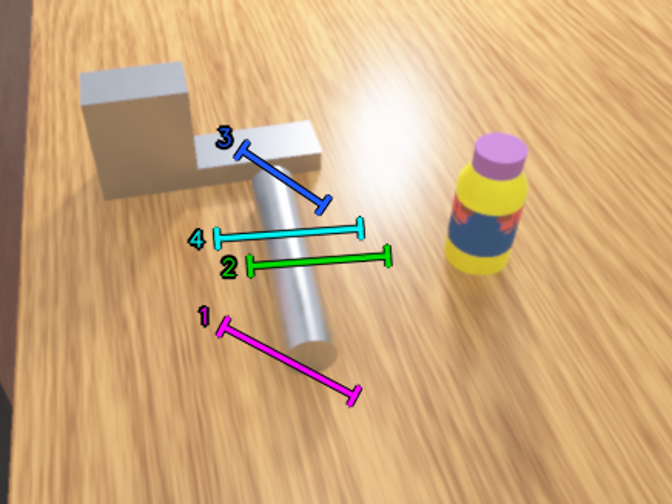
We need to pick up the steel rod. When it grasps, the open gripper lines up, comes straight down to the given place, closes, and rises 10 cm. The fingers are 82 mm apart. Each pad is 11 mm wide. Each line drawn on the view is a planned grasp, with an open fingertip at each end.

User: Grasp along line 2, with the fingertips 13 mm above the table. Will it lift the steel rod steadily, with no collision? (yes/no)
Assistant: yes
